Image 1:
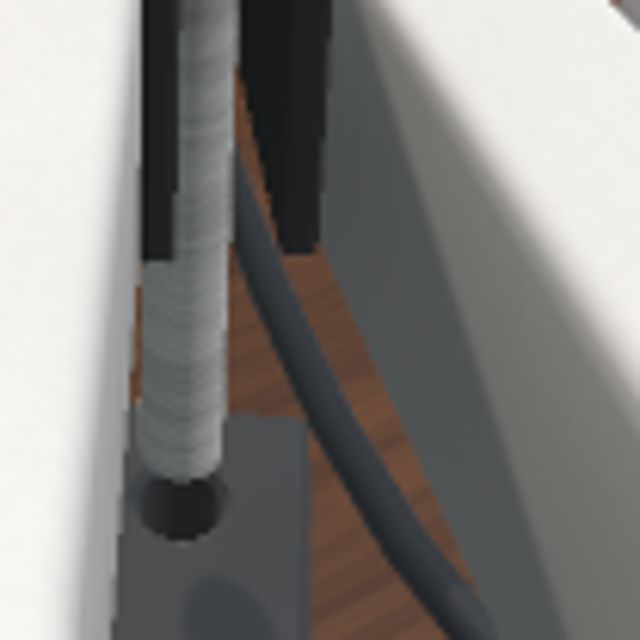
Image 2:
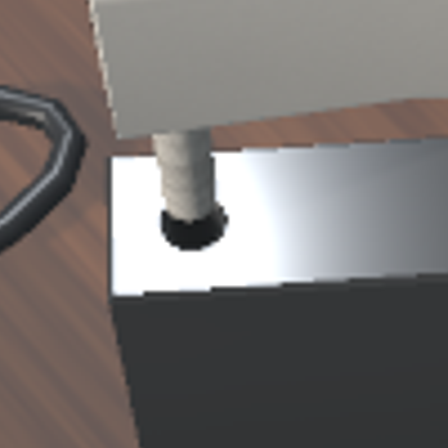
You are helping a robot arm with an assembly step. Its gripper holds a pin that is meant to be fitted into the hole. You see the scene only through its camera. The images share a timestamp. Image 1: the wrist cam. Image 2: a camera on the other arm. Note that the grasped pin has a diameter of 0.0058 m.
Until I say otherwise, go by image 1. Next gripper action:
It's lined up and straight, so push it straight in.
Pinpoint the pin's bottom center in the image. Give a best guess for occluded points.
[180, 456]
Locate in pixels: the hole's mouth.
[179, 499]
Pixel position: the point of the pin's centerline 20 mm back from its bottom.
[185, 231]
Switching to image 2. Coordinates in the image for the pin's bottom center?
[190, 200]
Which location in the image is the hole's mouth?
[193, 221]
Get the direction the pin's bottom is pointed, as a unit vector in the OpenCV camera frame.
[-0.01, 0.47, 0.88]
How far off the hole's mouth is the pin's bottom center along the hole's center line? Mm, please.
4.2 mm
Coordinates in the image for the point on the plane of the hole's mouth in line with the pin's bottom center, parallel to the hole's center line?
[193, 221]
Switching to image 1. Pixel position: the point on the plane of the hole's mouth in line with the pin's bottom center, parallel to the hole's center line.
[179, 499]
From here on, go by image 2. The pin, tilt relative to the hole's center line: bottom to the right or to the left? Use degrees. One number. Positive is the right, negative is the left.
0
